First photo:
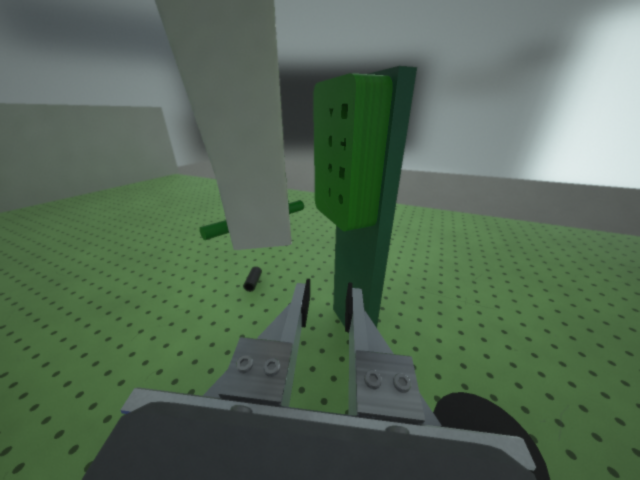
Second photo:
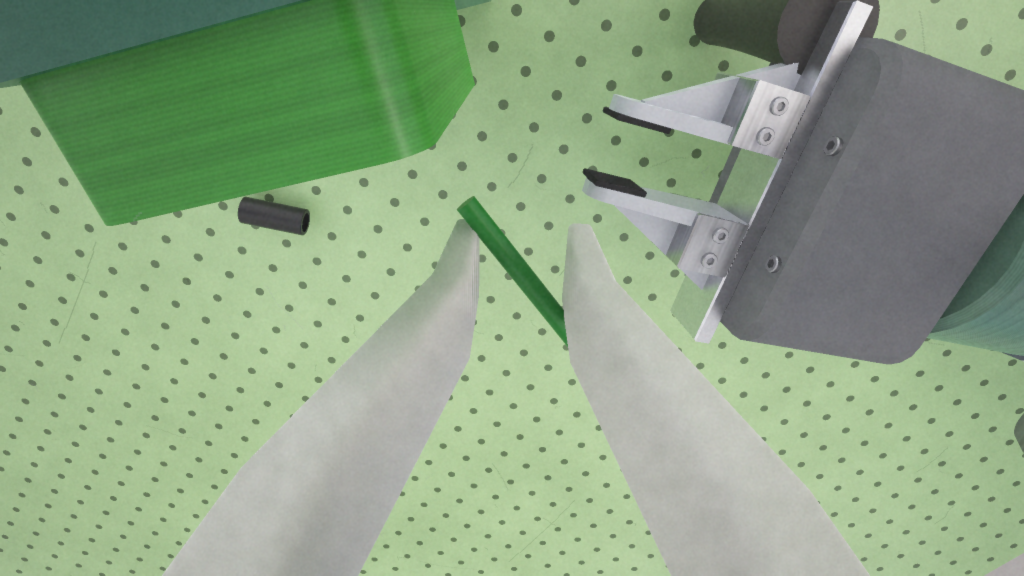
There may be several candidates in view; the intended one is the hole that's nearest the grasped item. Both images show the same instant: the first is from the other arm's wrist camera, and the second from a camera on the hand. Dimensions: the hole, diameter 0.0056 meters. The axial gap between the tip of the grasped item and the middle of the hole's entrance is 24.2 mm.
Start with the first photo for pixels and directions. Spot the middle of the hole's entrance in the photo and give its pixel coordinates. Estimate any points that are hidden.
[340, 199]
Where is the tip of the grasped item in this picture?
[300, 205]
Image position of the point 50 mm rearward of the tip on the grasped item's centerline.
[203, 233]
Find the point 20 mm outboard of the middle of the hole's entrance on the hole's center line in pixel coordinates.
[307, 204]
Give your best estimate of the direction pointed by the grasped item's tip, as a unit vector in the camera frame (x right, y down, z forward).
[0.69, -0.30, 0.66]
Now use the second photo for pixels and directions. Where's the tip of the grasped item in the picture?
[465, 203]
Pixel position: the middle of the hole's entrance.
[429, 101]
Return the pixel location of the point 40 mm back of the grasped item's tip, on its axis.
[560, 322]
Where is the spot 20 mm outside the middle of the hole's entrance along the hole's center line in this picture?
[453, 187]
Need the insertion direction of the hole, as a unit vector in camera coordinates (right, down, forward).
[-0.22, -0.87, -0.44]
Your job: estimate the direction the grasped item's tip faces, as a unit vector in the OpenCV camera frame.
[-0.60, -0.74, -0.32]
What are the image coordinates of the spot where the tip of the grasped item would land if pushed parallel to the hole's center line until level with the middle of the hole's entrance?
[436, 99]
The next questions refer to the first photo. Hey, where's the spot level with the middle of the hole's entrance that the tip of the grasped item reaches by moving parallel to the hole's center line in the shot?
[342, 199]
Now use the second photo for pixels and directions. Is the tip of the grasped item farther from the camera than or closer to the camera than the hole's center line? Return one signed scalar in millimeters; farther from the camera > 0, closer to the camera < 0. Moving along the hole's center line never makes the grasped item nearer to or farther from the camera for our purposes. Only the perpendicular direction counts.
-0.9
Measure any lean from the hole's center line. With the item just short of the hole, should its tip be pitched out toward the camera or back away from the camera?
Out toward the camera
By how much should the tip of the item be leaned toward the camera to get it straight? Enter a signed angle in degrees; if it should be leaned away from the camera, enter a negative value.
7°
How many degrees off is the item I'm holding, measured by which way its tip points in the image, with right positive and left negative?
-23°
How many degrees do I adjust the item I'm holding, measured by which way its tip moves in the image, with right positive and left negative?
23°
